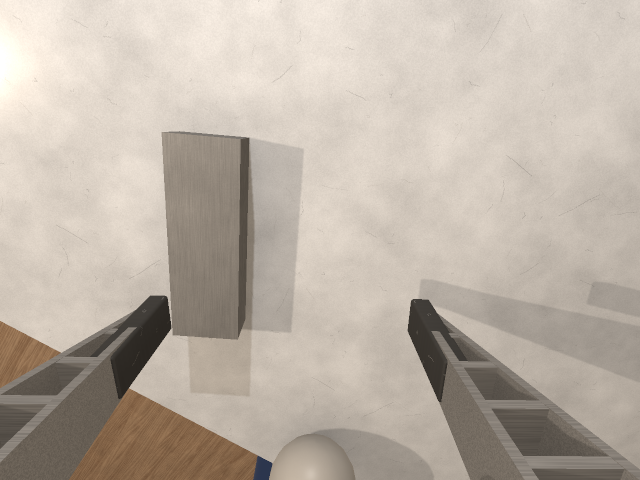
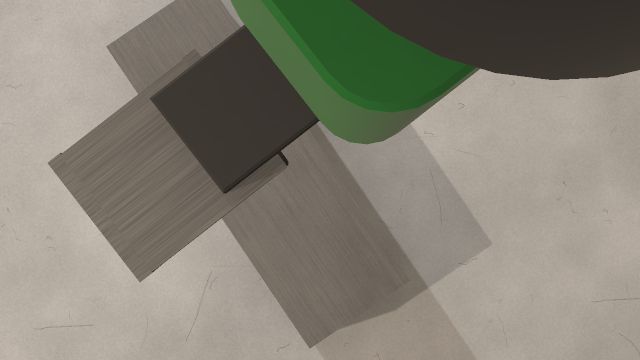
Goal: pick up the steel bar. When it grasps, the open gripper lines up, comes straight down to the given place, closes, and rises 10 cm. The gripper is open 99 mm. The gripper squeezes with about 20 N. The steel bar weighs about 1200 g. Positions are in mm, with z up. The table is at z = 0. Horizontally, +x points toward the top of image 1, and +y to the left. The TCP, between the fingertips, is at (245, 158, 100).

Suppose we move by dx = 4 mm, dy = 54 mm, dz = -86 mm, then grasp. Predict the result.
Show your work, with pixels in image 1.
Open fingertips: (139, 238) and (293, 240)
Their height above the table: 13 mm
Way in: clear.
The fingers overlap it by 13 mm from their tips.
Width at the pads: 44 mm
Once gripped, the pads press on it head-on.
Weight: about 1200 g
Center of mass: (209, 239), 1 mm horizontally from the middle of where it's gripped
The pads can hold that.
Answer: It's held firmly, and lifts cleanly.

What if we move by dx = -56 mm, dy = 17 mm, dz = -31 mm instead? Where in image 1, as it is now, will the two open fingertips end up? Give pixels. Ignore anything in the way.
(175, 373) and (355, 374)
